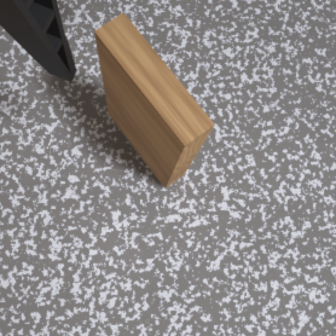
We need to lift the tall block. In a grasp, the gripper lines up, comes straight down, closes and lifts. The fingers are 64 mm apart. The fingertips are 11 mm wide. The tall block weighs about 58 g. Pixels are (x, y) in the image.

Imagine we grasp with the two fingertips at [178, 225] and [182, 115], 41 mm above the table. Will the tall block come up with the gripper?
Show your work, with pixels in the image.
Way in: clear.
The fingers overlap it by 48 mm from their tips.
They meet a corner or a slope.
That's too steep for friction to hold.
Answer: No
